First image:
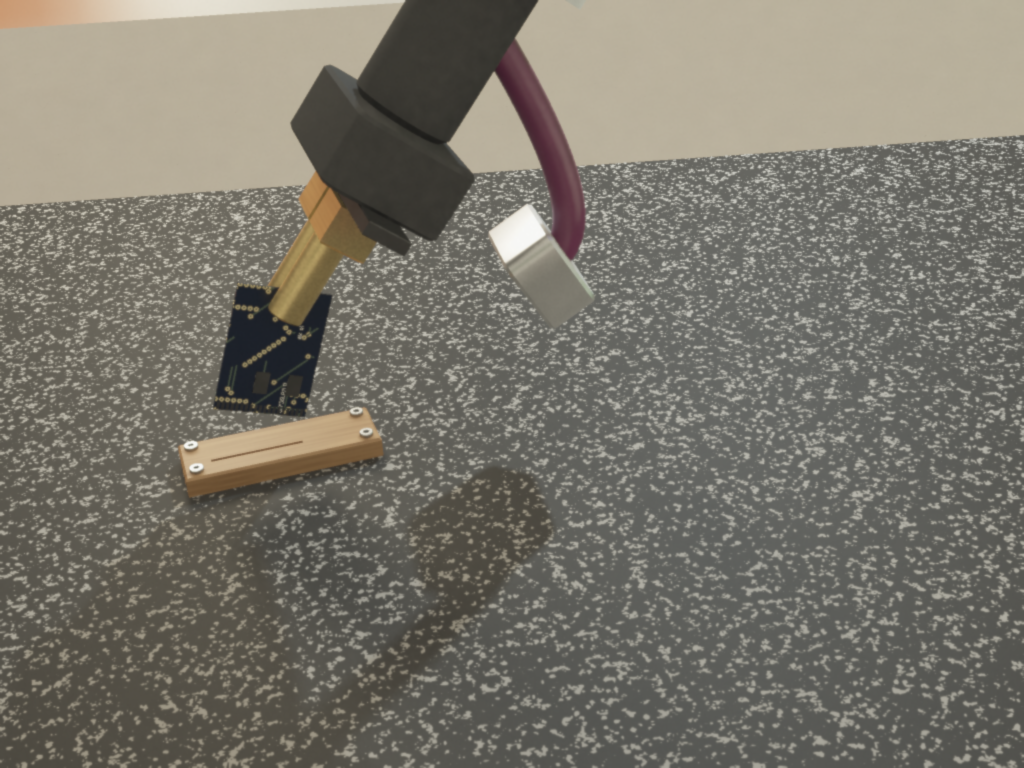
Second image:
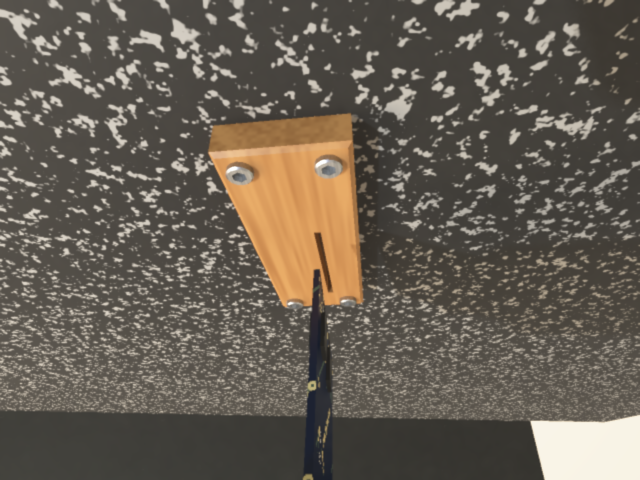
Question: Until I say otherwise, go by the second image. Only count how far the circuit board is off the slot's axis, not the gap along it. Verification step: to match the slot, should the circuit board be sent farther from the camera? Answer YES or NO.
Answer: YES
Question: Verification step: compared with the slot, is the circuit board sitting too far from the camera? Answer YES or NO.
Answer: NO
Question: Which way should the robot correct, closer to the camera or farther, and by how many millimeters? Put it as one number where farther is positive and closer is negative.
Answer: +3.5 mm
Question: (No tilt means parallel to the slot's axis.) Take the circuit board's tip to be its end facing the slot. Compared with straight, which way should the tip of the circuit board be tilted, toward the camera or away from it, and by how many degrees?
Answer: Toward the camera, 19°
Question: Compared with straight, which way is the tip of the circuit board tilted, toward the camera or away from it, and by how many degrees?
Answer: Away from the camera, 19°
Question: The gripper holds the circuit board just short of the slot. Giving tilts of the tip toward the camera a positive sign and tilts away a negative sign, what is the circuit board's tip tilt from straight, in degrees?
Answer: -19°
